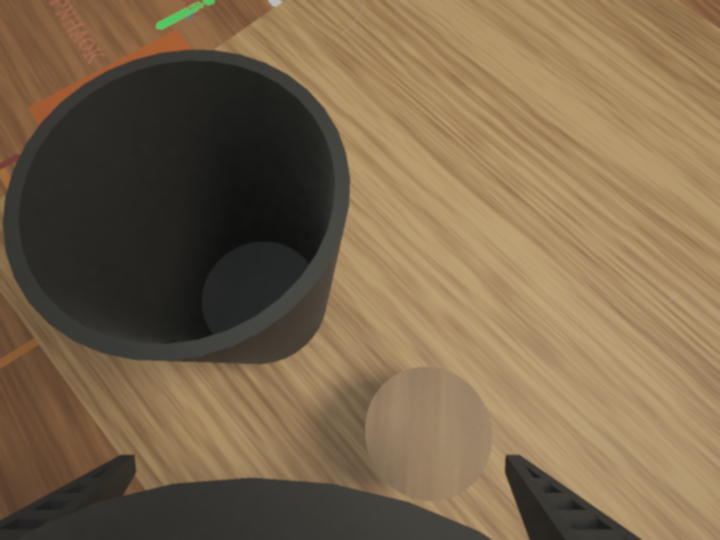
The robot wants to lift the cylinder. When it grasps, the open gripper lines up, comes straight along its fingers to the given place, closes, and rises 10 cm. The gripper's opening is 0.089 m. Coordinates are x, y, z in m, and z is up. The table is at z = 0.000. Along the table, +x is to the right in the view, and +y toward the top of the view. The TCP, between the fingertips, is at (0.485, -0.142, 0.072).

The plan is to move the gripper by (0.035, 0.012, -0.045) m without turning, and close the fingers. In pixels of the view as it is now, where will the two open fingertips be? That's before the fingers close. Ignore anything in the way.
(302, 417) and (566, 417)

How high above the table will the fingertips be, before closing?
0.026 m

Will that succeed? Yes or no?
Yes

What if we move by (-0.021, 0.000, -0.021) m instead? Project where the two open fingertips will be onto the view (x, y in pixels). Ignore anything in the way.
(93, 458) and (408, 458)

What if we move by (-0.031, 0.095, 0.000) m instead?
(79, 127) and (373, 126)

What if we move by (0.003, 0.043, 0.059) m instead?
(27, 185) and (610, 183)

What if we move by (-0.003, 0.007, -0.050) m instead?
(194, 430) and (452, 430)

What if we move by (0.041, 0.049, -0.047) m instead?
(324, 309) and (568, 309)

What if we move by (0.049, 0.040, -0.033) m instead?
(345, 328) and (614, 327)

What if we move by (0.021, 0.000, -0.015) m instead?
(236, 459) and (564, 459)
